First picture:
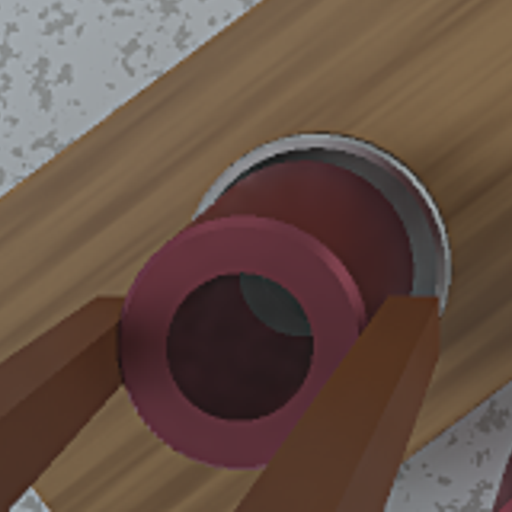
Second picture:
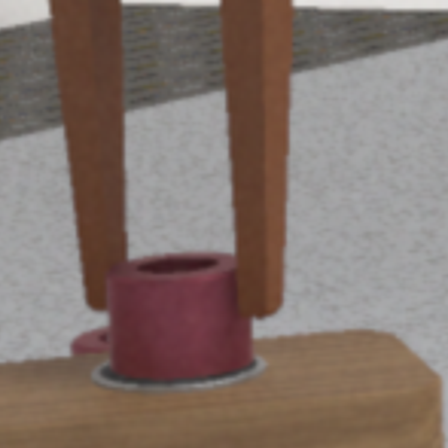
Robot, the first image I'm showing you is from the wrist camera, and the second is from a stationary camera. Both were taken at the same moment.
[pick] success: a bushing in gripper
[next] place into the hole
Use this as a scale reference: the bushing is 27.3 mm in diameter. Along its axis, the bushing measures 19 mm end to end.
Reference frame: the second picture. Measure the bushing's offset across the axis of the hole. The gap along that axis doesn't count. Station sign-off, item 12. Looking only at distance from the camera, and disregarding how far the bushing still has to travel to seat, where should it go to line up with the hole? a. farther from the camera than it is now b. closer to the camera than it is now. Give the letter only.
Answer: a
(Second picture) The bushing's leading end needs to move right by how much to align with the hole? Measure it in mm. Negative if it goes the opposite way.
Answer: -1
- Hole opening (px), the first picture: [315, 270]
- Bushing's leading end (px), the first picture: [303, 271]
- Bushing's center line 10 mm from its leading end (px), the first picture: [272, 308]
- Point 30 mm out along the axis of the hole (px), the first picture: [210, 398]
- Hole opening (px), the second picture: [177, 367]
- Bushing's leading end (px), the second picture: [181, 362]
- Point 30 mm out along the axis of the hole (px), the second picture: [170, 214]
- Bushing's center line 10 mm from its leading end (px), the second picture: [179, 311]
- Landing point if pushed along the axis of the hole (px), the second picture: [182, 367]
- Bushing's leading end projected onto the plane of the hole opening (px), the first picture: [306, 268]
